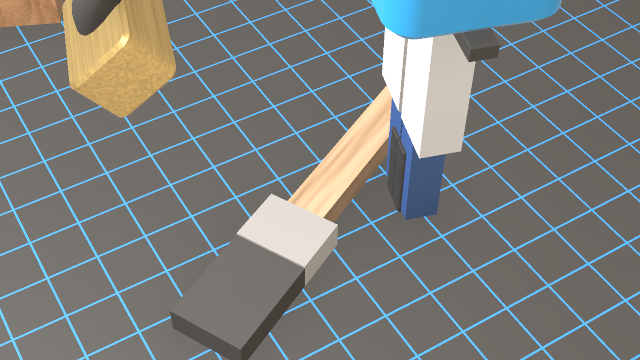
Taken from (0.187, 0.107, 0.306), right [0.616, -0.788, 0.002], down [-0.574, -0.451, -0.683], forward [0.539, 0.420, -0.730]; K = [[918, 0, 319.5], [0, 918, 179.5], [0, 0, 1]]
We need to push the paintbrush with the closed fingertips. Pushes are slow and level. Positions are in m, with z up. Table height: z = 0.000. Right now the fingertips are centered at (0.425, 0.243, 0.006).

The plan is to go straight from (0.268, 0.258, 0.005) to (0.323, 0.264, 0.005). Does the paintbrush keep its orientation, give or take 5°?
Yes
